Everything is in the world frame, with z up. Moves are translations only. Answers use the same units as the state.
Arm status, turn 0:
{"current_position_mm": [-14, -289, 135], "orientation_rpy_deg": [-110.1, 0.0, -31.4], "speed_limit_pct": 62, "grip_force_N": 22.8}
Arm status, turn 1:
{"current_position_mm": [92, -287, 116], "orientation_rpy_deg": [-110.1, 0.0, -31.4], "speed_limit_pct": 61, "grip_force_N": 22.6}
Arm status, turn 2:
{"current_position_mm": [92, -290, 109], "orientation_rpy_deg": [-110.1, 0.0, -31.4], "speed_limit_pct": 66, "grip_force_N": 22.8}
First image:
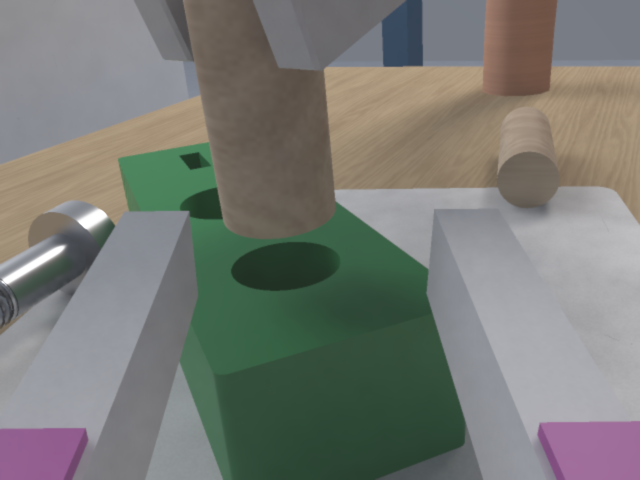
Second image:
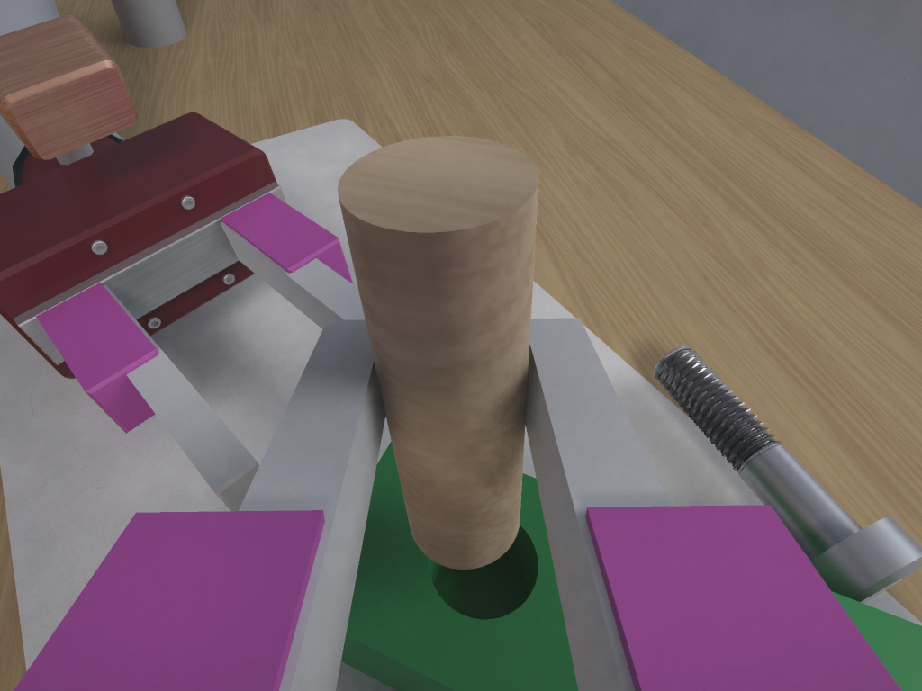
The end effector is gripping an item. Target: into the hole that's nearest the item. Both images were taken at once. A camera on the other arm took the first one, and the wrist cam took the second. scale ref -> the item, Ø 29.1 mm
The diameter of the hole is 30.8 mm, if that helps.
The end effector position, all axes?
[92, -290, 109]
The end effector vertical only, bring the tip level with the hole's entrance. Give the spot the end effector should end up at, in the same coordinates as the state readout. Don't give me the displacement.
[92, -290, 90]
